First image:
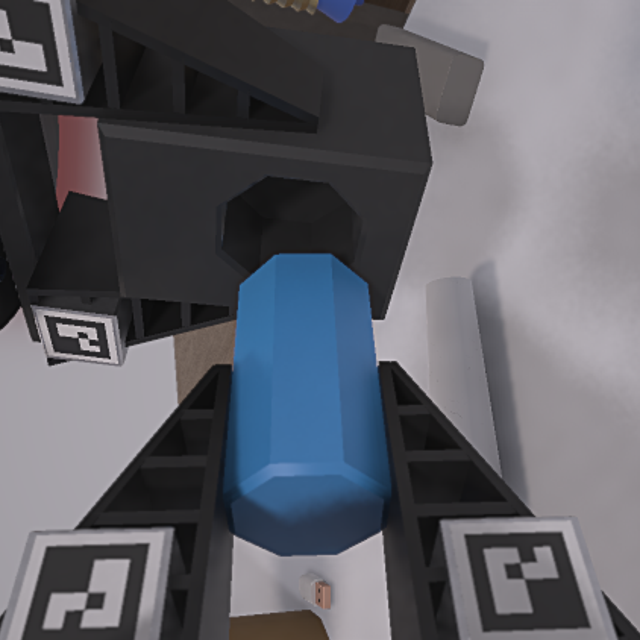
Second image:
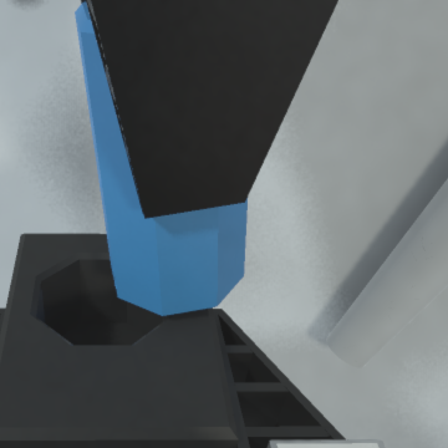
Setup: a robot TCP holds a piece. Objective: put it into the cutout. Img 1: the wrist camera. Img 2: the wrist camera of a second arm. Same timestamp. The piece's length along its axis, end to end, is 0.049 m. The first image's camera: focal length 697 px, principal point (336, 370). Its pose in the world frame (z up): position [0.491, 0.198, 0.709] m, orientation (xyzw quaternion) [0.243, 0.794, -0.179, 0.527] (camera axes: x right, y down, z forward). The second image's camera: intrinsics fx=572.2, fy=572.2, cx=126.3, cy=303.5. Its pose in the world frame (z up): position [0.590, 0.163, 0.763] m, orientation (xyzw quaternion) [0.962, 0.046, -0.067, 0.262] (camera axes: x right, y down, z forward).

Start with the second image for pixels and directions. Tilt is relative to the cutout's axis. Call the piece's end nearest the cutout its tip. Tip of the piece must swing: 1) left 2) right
1
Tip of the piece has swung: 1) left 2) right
2
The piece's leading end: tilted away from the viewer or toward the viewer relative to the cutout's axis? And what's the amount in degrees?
0°
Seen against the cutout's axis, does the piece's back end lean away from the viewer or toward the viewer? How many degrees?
0°
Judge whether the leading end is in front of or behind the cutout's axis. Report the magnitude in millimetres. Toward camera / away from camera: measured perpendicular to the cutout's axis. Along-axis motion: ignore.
behind, 5 mm
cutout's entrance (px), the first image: (290, 239)
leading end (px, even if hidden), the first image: (304, 300)
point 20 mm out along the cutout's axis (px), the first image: (287, 323)
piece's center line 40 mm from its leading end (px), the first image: (307, 468)
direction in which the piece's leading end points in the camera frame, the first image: [-0.04, -0.72, 0.69]
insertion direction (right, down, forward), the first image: [-0.01, -0.80, 0.60]
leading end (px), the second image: (175, 275)
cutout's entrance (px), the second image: (103, 294)
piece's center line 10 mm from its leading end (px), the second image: (173, 233)
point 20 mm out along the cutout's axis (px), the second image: (102, 204)
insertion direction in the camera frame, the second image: [-0.02, 0.74, 0.67]
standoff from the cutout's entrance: 2 mm
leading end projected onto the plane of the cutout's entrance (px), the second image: (175, 281)
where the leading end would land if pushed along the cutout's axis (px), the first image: (304, 294)
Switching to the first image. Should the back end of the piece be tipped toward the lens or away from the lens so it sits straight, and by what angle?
Away from the lens, 7°
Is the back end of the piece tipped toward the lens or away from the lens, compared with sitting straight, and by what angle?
Toward the lens, 7°
